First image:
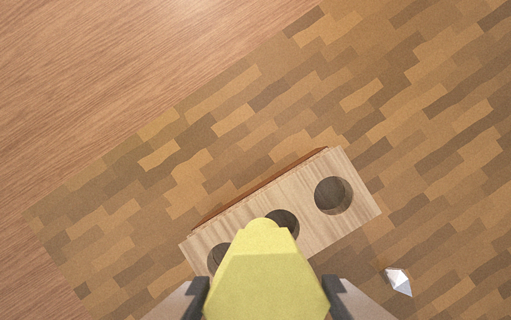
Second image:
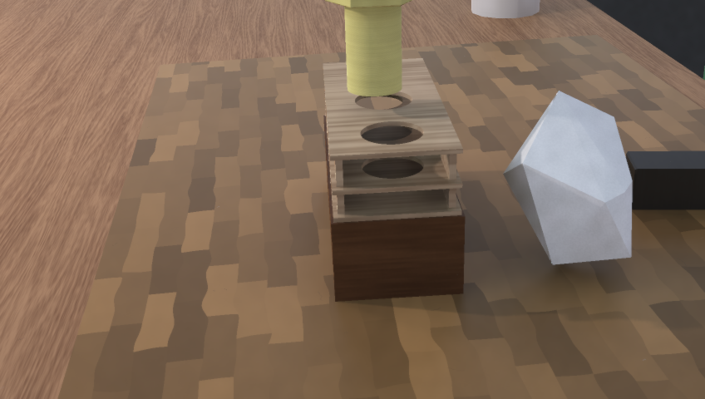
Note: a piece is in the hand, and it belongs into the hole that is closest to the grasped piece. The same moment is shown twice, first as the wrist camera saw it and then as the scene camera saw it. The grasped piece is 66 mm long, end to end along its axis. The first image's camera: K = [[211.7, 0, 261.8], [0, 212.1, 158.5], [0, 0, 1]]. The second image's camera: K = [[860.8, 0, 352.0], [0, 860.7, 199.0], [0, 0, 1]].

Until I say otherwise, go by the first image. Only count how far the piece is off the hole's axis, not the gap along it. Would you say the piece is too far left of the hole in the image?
Yes
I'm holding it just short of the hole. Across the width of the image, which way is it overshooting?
To the left.
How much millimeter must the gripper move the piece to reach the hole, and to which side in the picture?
12.4 mm to the right
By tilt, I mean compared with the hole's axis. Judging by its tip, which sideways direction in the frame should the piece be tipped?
Right
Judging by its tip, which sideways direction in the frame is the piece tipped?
Left
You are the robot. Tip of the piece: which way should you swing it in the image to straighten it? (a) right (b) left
a
